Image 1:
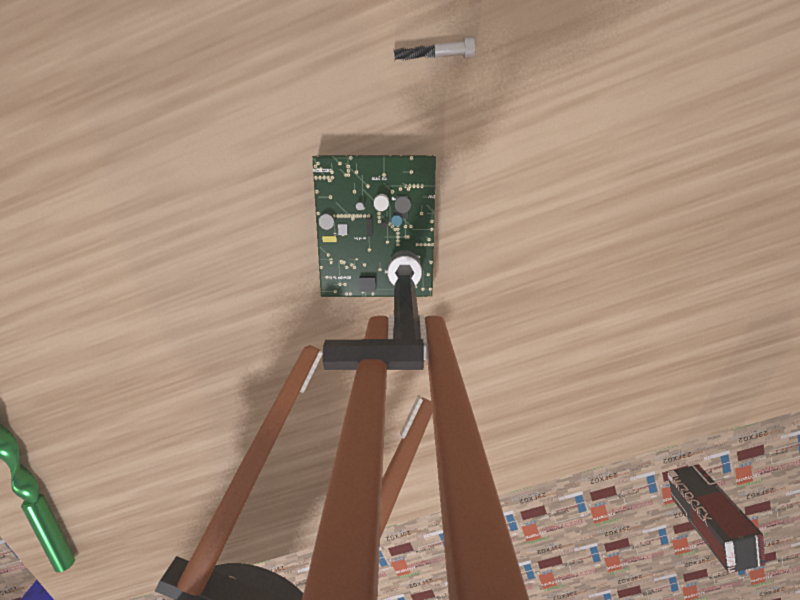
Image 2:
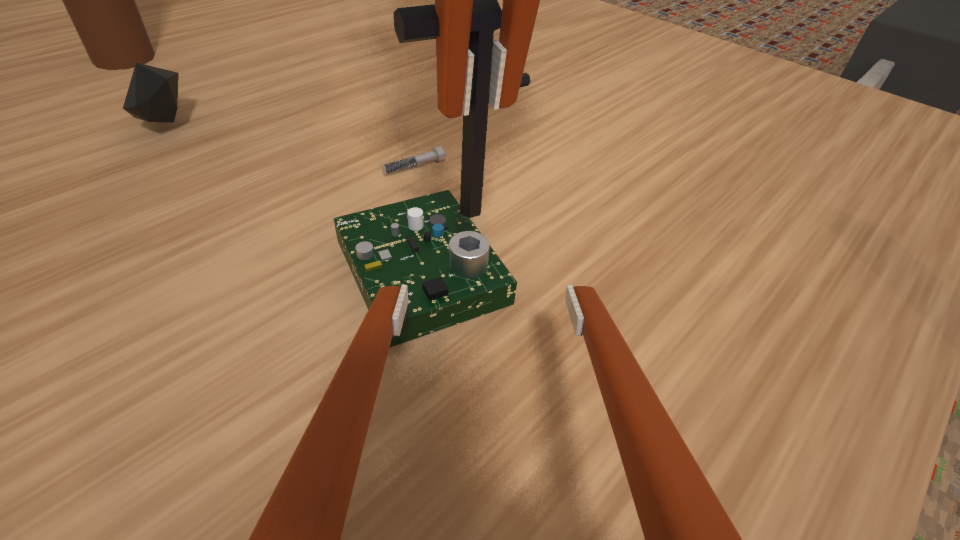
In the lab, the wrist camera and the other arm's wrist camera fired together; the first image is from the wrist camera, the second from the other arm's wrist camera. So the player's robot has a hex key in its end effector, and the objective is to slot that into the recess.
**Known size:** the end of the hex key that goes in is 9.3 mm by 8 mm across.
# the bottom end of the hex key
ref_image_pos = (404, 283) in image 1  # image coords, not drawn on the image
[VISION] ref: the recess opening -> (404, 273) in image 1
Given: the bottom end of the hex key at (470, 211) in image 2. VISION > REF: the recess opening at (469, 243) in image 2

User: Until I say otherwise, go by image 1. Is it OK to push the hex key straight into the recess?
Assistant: Yes. It's lined up and straight, so slide it straight in.
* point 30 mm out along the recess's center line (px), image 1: (405, 292)
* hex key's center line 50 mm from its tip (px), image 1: (406, 326)
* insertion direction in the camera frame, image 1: [0.00, -0.33, 0.94]
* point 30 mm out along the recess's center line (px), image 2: (472, 183)
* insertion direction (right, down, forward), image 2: [-0.05, 0.71, 0.70]
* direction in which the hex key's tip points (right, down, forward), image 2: [-0.05, 0.71, 0.70]
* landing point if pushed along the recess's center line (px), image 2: (468, 243)
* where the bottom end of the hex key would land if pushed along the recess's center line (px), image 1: (404, 273)
